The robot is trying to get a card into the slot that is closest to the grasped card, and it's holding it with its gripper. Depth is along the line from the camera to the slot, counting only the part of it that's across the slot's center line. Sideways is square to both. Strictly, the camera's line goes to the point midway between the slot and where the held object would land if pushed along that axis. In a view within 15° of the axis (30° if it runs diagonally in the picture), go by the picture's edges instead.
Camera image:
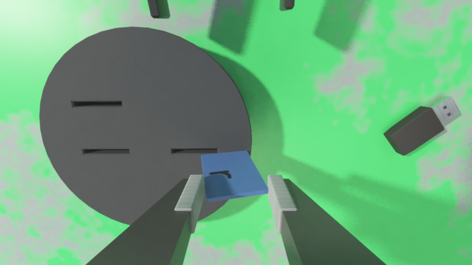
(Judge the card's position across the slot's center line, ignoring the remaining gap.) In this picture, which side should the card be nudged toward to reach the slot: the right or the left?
It should be nudged toward the left.
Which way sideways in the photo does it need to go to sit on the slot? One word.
left
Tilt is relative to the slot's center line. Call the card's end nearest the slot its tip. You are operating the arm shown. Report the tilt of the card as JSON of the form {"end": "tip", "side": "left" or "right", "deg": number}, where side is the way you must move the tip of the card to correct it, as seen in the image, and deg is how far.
{"end": "tip", "side": "right", "deg": 15.0}
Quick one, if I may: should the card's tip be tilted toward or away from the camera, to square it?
Away
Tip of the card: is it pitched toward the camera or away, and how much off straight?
Toward, 3.6°
